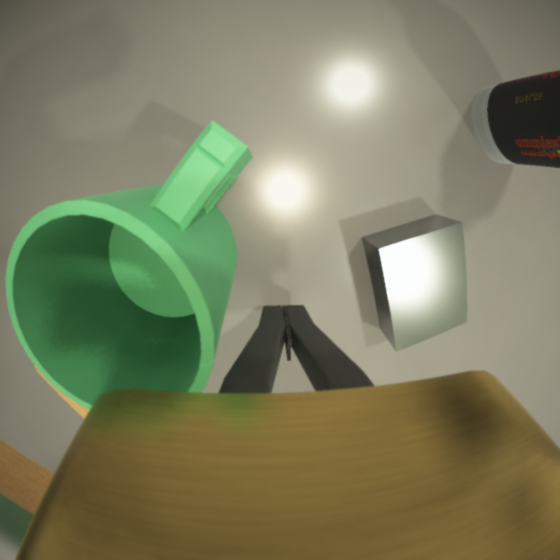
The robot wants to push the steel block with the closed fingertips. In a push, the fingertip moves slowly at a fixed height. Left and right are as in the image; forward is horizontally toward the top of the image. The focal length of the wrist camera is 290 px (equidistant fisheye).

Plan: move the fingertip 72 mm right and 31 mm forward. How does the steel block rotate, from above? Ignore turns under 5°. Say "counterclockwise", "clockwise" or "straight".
clockwise

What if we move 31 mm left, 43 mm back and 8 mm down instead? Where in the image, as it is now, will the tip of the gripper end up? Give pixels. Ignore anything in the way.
[229, 373]
